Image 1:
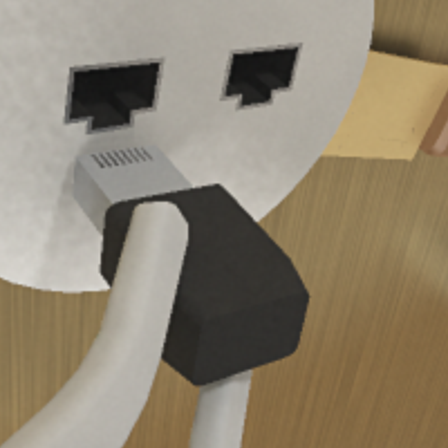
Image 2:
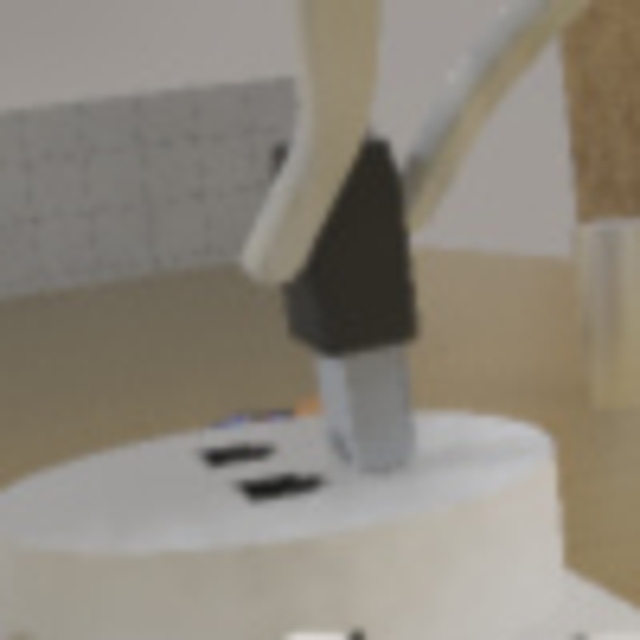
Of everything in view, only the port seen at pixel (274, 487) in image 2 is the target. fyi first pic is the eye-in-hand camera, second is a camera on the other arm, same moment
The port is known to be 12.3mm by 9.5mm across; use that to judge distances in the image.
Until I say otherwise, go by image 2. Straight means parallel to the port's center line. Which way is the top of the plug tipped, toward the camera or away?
toward
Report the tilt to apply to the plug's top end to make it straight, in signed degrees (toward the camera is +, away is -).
-5°
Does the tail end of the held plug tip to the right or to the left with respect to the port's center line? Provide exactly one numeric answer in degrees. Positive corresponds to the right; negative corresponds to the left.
-1
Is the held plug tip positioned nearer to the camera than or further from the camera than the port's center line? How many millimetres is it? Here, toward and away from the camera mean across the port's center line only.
4 mm further
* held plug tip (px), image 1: [114, 169]
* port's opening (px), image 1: [115, 90]
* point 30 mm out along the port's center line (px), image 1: [241, 214]
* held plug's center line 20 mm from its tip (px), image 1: [179, 249]
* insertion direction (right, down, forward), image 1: [-0.68, -0.54, 0.49]
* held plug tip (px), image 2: [368, 458]
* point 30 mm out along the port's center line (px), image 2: [243, 237]
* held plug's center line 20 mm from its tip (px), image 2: [348, 298]
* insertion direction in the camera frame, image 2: [0.10, 0.97, 0.24]
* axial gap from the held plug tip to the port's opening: 1 mm
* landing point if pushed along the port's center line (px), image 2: [370, 469]
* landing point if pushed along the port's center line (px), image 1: [109, 164]
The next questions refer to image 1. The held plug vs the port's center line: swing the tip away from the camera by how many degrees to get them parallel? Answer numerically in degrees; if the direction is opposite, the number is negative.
-5
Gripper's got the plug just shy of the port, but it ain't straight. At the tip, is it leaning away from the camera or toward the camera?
Away
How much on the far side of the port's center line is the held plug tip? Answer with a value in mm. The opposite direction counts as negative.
10
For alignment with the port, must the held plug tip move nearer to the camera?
yes
